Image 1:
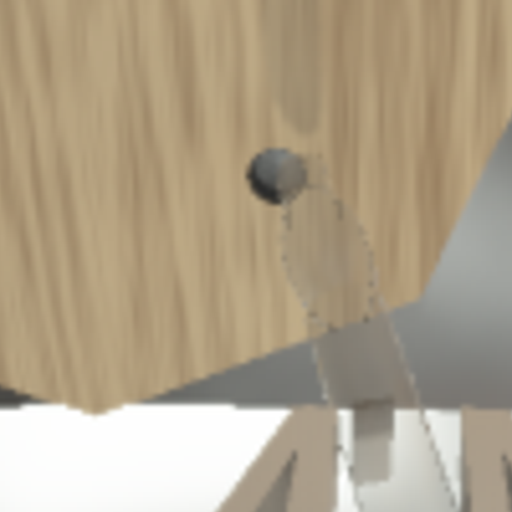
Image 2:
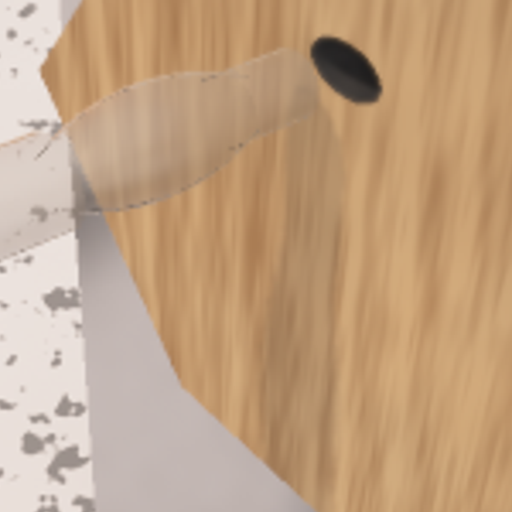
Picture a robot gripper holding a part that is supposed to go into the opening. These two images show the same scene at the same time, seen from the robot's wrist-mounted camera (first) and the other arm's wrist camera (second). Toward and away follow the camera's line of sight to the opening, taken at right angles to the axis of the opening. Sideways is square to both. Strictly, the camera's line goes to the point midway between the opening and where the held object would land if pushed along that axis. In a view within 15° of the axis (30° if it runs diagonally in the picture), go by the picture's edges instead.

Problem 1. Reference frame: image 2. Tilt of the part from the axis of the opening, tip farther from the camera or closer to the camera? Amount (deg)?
farther, 9°

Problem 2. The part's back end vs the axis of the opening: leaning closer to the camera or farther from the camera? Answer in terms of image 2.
closer

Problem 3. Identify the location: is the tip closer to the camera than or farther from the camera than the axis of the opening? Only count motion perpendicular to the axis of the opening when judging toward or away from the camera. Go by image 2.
farther

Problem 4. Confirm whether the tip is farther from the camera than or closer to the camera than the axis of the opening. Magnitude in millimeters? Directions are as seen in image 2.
farther, 2 mm

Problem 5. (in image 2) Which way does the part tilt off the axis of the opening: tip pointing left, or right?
right

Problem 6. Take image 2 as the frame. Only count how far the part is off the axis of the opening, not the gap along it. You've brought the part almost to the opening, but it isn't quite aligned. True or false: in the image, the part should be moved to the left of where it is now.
False

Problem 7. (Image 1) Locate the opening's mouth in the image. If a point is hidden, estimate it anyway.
(277, 176)

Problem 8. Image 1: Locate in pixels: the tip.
(301, 174)

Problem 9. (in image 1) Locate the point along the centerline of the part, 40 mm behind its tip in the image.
(380, 422)

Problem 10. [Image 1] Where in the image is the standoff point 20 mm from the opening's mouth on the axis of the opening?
(256, 242)

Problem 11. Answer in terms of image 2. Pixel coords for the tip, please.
(295, 82)

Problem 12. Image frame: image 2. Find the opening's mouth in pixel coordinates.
(346, 70)

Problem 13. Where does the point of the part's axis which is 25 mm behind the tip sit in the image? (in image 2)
(54, 180)

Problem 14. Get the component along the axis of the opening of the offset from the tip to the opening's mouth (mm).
3 mm

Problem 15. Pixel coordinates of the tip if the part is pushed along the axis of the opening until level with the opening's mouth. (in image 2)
(314, 62)

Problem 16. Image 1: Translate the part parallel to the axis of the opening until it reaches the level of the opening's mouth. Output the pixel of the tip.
(303, 166)

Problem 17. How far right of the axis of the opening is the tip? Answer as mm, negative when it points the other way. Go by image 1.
3

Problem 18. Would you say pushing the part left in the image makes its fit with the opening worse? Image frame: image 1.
No
